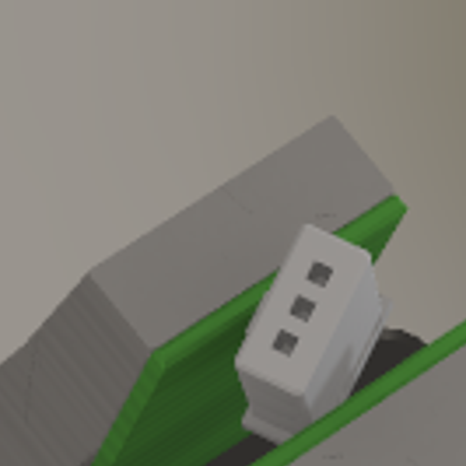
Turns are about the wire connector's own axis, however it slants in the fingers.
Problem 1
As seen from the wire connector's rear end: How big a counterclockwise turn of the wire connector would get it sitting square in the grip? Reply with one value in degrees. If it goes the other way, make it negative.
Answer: 25
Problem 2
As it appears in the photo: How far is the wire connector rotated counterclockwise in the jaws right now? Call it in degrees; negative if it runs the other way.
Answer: 25
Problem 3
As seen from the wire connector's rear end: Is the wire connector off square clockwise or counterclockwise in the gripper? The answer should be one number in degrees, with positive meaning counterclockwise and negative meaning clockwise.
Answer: -25
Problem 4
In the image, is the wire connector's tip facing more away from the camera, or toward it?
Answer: toward
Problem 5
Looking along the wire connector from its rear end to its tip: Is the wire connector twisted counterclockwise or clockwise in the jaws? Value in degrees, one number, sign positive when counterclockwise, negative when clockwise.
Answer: -25
